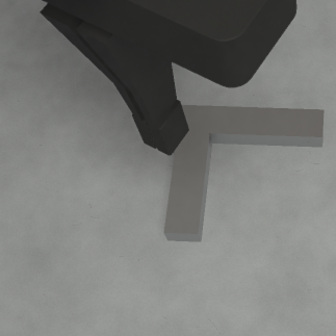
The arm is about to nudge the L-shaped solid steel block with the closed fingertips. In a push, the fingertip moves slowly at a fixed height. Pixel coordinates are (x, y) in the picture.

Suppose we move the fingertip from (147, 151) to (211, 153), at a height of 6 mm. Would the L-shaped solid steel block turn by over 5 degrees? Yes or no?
No
